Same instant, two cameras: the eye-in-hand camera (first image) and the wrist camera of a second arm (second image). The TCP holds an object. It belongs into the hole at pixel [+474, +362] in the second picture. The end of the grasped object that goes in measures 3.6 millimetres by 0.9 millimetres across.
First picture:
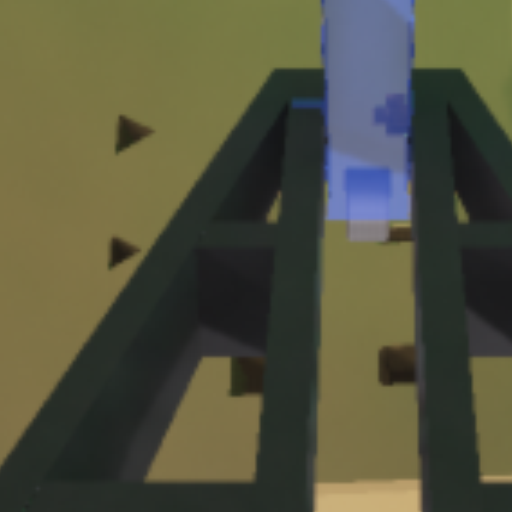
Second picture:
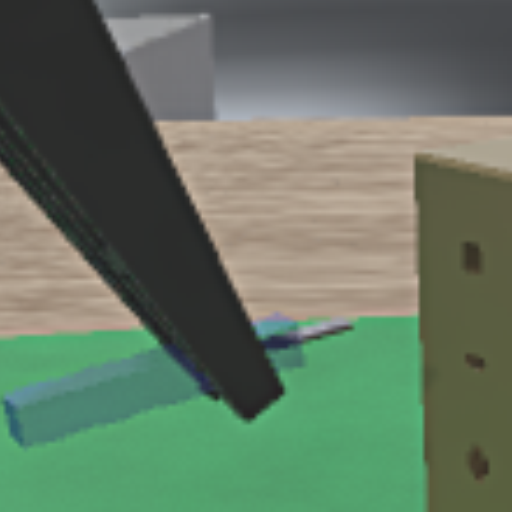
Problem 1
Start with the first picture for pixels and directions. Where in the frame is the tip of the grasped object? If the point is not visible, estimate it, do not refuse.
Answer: (367, 236)
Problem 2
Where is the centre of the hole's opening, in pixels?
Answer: (397, 234)
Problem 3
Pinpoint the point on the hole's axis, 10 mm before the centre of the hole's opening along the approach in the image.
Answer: (382, 189)
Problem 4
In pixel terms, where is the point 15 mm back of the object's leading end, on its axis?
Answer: (367, 135)
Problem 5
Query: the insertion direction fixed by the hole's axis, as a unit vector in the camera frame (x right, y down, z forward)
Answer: [0.15, 0.53, 0.83]
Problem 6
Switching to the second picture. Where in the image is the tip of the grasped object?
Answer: (346, 323)
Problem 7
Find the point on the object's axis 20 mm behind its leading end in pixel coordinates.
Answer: (182, 370)
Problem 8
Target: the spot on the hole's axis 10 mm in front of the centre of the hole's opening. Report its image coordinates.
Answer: (403, 377)
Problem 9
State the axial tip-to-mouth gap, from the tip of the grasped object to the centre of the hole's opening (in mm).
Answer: 17.5
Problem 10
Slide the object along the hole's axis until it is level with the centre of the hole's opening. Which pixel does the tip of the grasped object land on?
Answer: (474, 298)
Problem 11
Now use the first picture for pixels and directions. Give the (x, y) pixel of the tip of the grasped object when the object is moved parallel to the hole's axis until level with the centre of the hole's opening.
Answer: (395, 313)
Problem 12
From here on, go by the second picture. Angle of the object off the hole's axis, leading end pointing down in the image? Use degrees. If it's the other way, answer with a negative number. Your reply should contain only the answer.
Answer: -4
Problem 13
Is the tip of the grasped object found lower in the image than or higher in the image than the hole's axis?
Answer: higher
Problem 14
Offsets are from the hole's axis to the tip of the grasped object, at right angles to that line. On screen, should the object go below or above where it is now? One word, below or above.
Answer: below
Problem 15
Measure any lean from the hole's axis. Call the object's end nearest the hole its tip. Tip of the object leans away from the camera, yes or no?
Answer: No
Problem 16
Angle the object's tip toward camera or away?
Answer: away
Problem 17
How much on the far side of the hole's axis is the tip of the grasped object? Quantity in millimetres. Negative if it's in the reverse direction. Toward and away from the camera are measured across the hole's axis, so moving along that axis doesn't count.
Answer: -2.5
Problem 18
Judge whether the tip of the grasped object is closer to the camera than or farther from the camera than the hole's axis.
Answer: closer
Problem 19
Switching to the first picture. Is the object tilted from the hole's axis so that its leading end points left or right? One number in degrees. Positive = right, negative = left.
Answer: -10
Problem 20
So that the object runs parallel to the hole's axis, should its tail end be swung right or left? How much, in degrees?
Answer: 10 deg left
